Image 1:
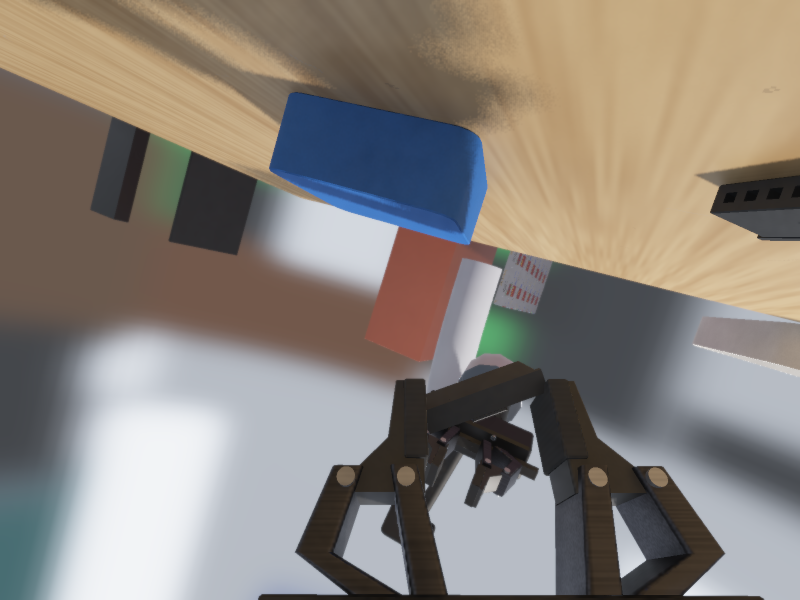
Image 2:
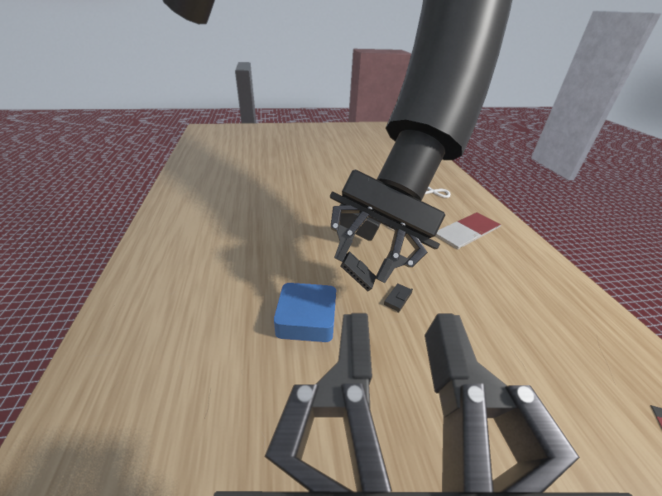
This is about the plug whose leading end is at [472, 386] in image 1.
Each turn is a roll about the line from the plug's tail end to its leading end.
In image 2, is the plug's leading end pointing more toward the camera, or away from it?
toward

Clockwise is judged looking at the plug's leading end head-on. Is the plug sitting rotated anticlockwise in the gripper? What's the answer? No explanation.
no

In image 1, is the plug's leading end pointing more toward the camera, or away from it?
away
